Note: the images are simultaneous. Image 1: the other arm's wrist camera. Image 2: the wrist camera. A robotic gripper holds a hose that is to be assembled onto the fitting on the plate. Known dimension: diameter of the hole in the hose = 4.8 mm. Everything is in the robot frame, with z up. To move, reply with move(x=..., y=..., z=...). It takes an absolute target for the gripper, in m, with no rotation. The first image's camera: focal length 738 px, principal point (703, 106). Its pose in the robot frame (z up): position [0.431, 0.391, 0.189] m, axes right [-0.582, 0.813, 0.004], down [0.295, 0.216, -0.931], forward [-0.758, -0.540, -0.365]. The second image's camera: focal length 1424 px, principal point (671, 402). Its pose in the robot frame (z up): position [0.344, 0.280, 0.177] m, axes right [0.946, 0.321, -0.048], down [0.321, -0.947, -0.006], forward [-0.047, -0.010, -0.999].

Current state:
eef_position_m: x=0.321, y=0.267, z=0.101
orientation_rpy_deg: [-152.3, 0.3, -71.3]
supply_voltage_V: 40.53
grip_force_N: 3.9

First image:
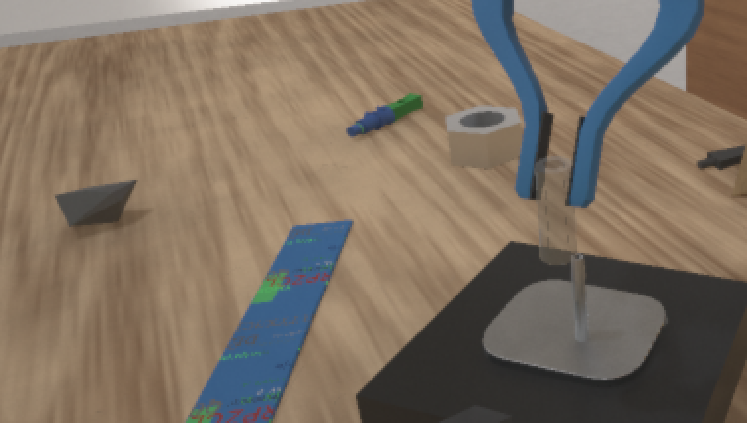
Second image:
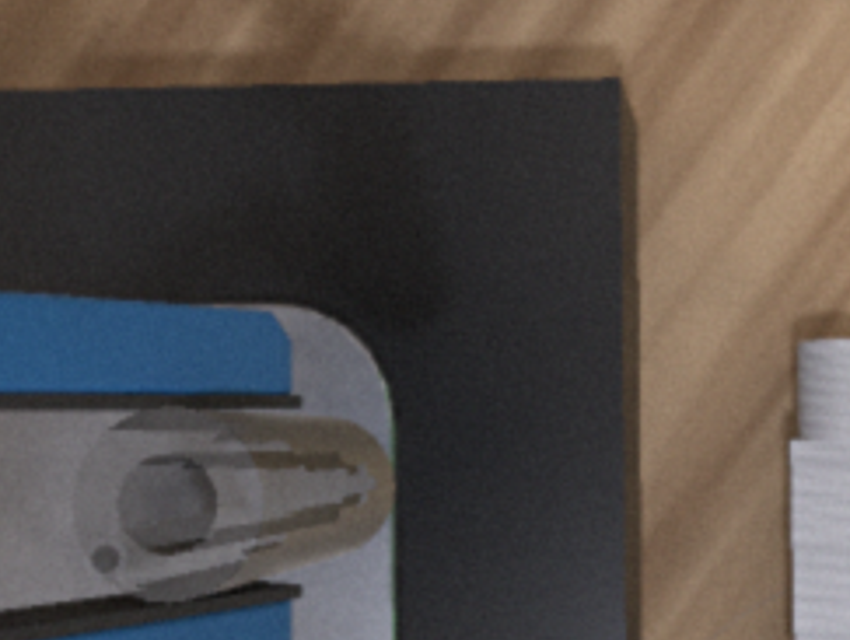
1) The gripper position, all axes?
x=0.321, y=0.267, z=0.101

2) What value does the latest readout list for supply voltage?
40.53 V

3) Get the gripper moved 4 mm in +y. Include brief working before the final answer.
Now at x=0.321, y=0.267, z=0.101
Move by x=0.000, y=0.004, z=0.000
x: 0.321 + 0.000 = 0.321
y: 0.267 + 0.004 = 0.271
z: 0.101 + 0.000 = 0.101
Final answer: move(x=0.321, y=0.271, z=0.101)

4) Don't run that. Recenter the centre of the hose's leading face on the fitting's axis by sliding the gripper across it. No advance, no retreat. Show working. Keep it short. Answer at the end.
Now at x=0.321, y=0.267, z=0.101
Move by x=-0.018, y=-0.013, z=0.000
x: 0.321 - 0.018 = 0.303
y: 0.267 - 0.013 = 0.254
z: 0.101 + 0.000 = 0.101
Final answer: move(x=0.303, y=0.254, z=0.101)
